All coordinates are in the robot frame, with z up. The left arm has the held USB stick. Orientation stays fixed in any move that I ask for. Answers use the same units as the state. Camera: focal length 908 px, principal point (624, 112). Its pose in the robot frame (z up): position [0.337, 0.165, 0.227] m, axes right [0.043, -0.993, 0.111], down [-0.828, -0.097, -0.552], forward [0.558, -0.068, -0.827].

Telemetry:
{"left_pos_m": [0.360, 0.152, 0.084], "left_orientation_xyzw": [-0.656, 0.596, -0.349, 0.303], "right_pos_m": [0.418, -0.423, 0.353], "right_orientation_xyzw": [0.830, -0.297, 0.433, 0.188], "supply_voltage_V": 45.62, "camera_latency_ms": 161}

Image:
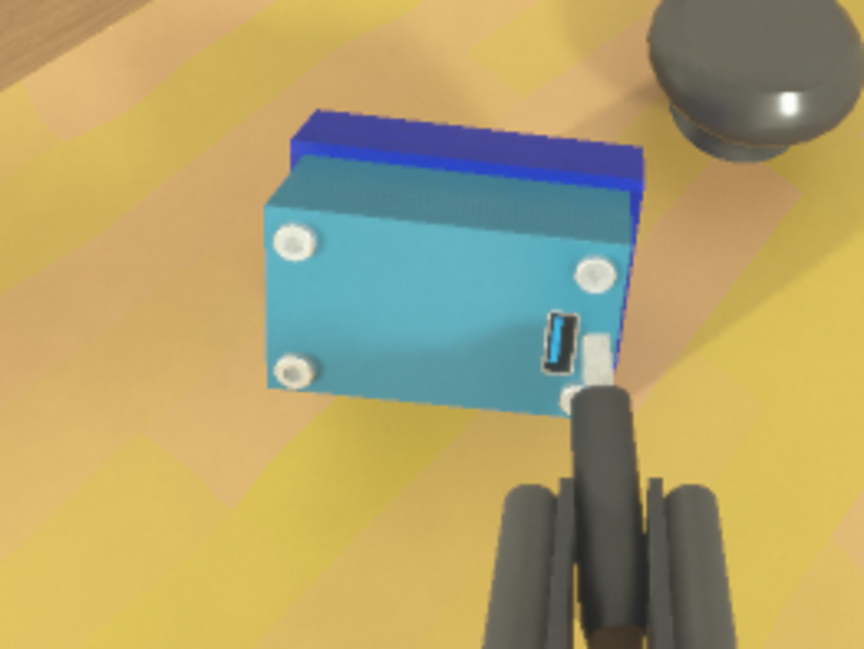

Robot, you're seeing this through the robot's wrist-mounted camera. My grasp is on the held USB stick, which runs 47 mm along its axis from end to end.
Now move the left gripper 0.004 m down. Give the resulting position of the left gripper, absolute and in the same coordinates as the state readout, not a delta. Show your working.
Now at [0.360, 0.152, 0.084]
Move by [0.000, 0.000, -0.004]
x: 0.360 + 0.000 = 0.360
y: 0.152 + 0.000 = 0.152
z: 0.084 - 0.004 = 0.080
Answer: [0.360, 0.152, 0.080]
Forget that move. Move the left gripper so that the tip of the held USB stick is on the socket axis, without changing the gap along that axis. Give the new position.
[0.359, 0.158, 0.083]
